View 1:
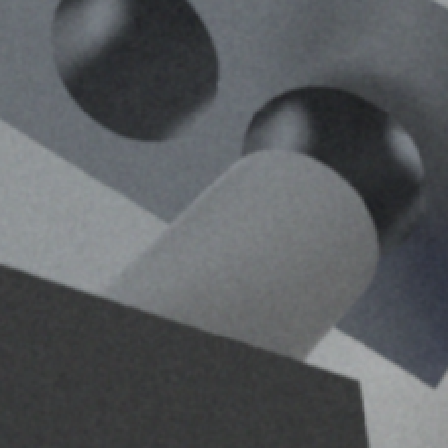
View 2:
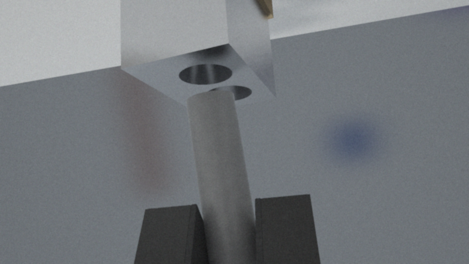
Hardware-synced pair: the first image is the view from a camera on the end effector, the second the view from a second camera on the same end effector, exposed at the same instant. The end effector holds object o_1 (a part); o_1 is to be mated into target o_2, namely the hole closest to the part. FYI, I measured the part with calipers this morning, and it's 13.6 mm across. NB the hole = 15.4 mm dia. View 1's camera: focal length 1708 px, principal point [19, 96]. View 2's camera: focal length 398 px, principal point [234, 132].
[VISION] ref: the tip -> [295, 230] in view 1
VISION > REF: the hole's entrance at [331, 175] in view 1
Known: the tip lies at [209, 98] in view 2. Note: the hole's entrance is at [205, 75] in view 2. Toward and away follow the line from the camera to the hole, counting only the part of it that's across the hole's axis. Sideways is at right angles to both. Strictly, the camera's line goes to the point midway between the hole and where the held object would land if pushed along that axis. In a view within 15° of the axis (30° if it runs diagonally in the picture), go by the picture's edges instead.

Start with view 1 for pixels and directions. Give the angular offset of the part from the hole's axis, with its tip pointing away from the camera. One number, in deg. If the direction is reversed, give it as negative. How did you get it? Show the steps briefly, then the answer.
If it were straight, the part would be seen about 37° from end-on
It's seen about 41° from end-on
Its tail end leans 41 - 37 = 4° further from the camera, so its tip points nearer to the camera
So: -4
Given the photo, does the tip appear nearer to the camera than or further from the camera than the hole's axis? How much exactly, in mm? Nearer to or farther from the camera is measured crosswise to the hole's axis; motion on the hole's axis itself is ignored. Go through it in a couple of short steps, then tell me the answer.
View 1: tip at [295, 230], hole at [331, 175]
View 2: tip at [209, 98], hole at [205, 75]
Let g be the gap along the axis, d the offset away from view 1's camera, and s the offset to the right in view 1
s ≈ 0.5 mm
In view 1 it looks 4.9 mm out along the axis: 0.57 g + 0.82 d = 4.9
In view 2 it looks 6.6 mm out along the axis: 0.92 g - 0.09 d - 0.37 s = 6.6
Solving: g = 7.5 mm, d = 0.8 mm
So: further, 0.8 mm
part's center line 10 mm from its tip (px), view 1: [231, 296]
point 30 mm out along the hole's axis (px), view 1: [167, 379]
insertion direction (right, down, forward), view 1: [0.50, -0.41, 0.77]
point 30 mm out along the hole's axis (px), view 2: [212, 179]
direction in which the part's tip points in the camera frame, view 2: [-0.16, -0.97, 0.20]
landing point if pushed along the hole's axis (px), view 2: [208, 74]
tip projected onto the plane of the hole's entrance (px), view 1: [330, 186]
